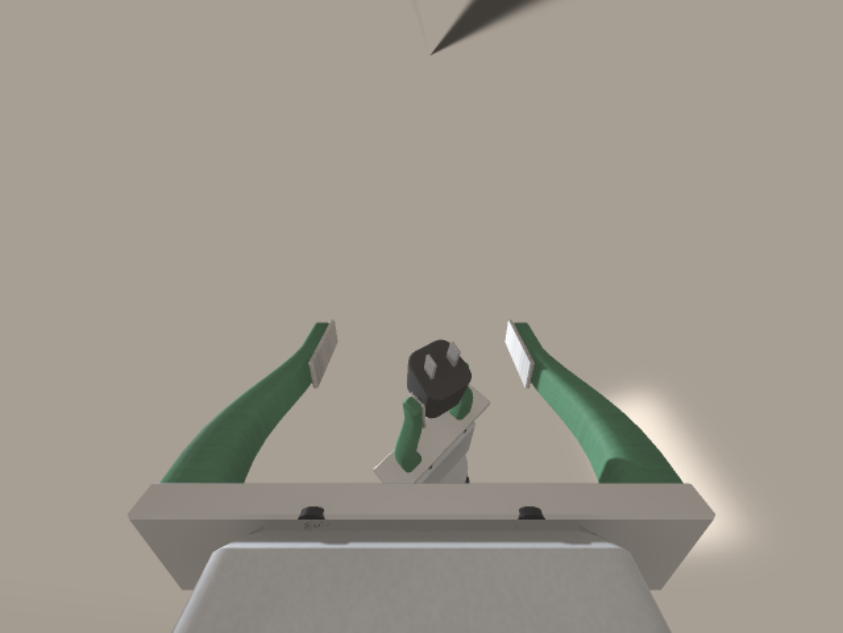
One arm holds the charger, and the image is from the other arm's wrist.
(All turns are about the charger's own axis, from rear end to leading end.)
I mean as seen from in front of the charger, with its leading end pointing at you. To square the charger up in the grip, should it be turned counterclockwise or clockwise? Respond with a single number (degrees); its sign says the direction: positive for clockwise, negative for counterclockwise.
-12.0
